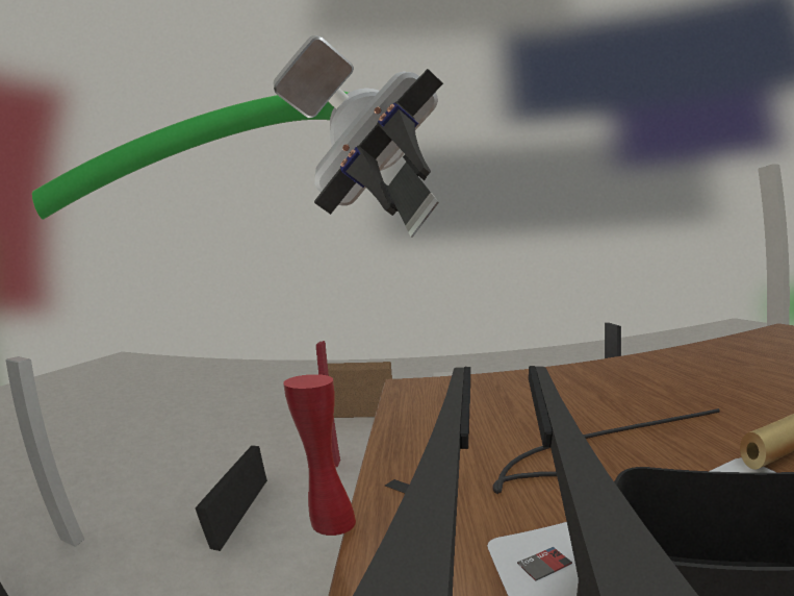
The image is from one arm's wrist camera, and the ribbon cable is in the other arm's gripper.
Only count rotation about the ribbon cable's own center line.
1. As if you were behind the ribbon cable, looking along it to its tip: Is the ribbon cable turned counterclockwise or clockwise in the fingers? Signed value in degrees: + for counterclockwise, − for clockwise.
-4.3
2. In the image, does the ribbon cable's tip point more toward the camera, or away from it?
toward
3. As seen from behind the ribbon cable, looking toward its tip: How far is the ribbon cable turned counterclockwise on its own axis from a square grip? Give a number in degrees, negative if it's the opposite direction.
-4.3
